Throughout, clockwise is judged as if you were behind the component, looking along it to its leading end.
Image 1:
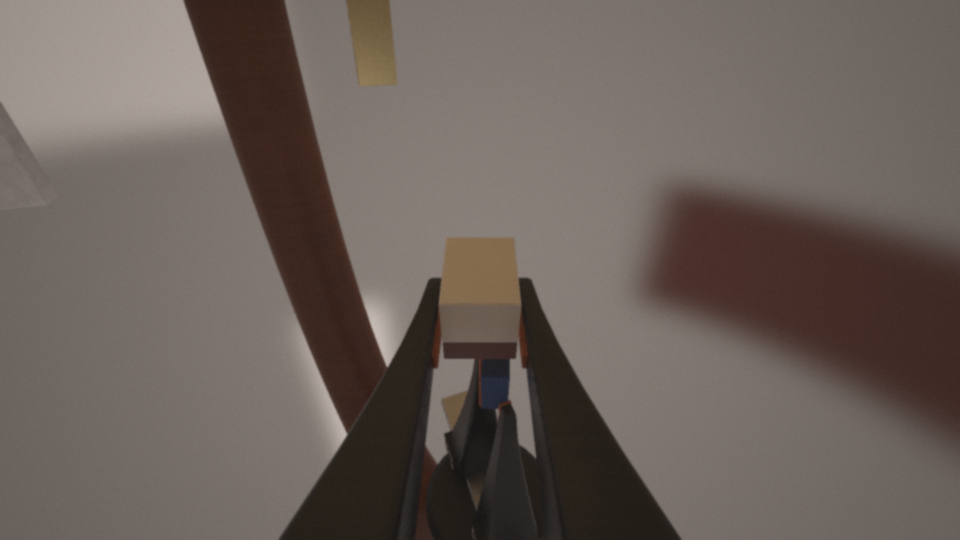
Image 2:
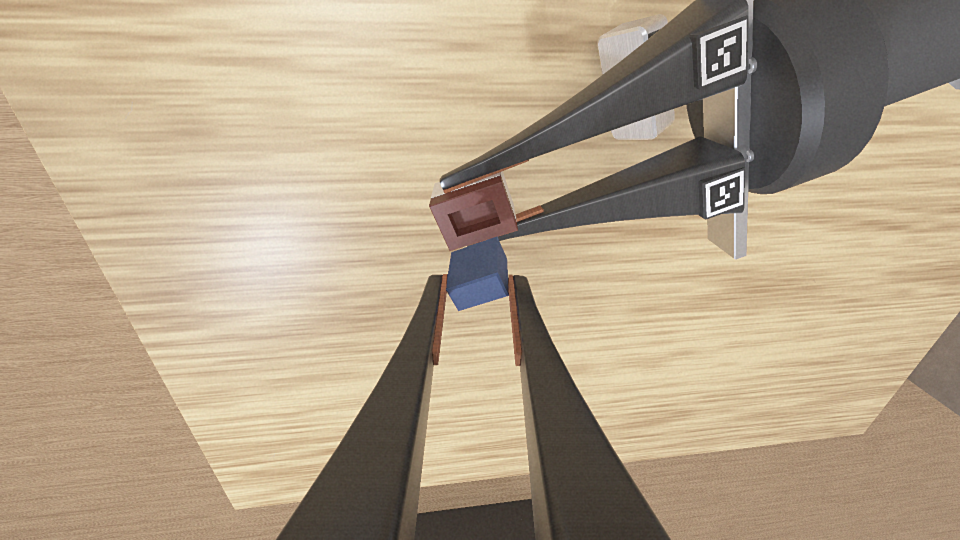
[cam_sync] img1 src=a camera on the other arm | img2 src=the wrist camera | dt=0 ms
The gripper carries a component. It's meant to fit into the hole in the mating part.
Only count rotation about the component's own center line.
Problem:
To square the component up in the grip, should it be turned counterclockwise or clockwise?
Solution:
Clockwise
